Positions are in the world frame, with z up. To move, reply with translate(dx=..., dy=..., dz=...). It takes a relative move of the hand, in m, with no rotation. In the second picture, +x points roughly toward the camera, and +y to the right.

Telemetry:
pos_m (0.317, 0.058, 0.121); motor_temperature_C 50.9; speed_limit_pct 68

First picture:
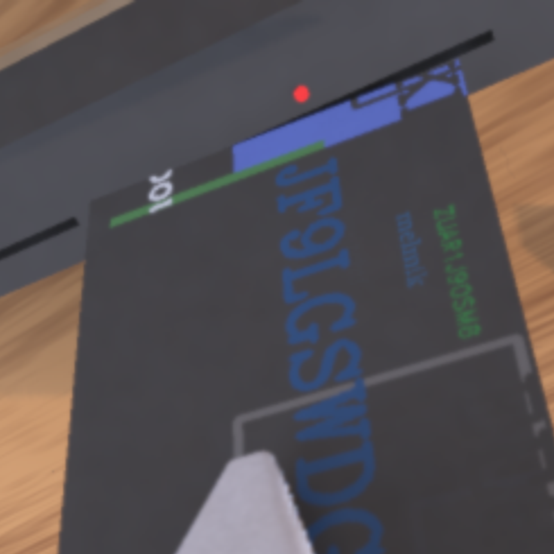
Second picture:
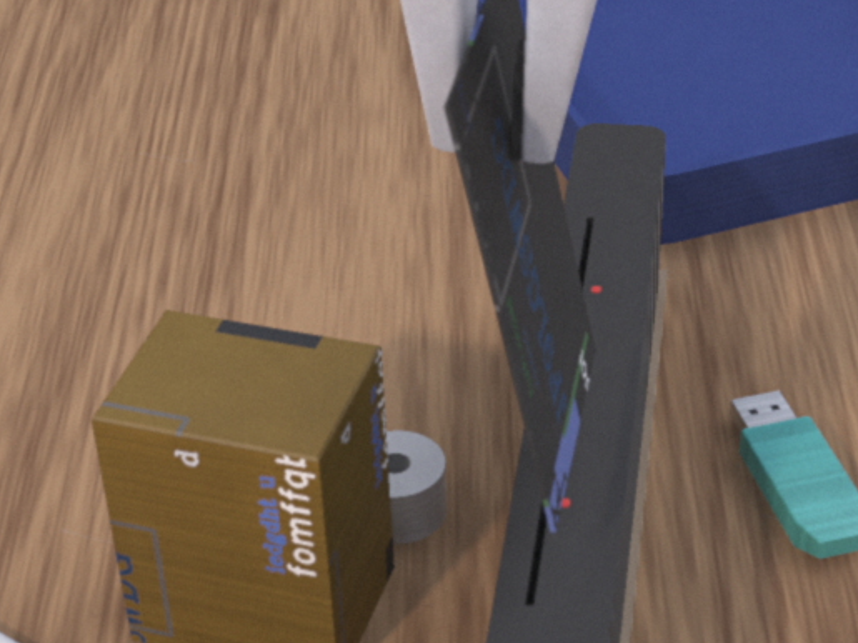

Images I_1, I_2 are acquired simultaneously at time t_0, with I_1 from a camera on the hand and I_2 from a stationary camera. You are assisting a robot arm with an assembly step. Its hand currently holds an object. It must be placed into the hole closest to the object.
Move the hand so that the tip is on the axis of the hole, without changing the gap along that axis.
translate(dx=0.005, dy=-0.005, dz=0.000)

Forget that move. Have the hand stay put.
translate(dx=0.000, dy=0.000, dz=0.000)
